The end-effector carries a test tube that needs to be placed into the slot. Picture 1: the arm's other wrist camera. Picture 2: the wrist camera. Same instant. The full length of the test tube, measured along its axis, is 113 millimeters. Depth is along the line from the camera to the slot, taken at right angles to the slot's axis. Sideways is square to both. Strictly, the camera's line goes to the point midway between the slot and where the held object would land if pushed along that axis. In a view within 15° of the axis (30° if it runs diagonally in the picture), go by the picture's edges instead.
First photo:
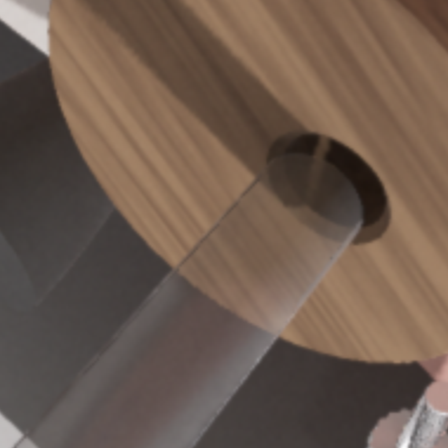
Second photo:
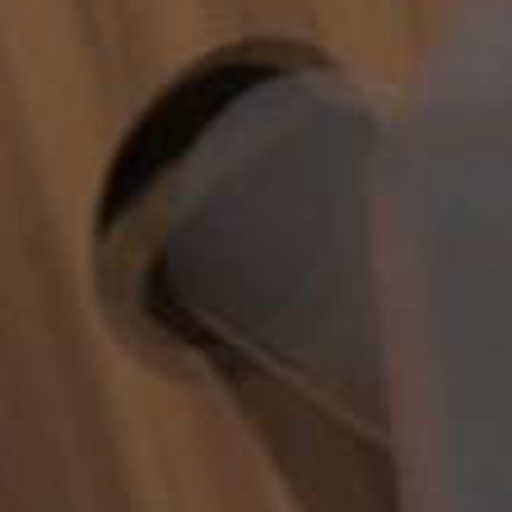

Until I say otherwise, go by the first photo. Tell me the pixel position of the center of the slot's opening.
(326, 189)
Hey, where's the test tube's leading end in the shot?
(312, 197)
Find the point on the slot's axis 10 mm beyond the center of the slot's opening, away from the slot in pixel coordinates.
(287, 233)
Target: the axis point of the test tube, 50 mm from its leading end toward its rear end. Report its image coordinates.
(120, 429)
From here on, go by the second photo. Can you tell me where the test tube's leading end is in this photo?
(285, 198)
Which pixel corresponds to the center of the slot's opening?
(243, 210)
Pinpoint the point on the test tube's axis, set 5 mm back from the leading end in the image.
(329, 225)
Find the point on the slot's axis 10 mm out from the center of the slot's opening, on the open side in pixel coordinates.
(356, 245)
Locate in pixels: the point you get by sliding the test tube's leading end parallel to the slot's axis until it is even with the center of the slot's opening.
(270, 193)
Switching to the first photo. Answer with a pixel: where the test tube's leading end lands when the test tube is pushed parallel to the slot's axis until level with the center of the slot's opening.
(317, 192)
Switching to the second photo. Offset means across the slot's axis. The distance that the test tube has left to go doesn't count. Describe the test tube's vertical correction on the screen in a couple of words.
Move it down
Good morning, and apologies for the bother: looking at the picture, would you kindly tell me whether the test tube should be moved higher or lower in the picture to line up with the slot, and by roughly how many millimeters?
Lower, by 1.3 mm
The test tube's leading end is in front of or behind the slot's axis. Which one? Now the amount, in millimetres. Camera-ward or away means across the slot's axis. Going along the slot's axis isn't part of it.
behind, 1.4 mm
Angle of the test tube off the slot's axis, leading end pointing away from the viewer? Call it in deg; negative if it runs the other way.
+6
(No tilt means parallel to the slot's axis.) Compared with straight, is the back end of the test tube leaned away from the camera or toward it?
Toward the camera
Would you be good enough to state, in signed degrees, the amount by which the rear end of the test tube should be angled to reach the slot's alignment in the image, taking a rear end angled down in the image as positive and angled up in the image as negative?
-8°
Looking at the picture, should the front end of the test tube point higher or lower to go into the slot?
lower
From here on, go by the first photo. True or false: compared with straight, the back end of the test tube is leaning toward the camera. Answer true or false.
true
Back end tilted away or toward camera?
toward
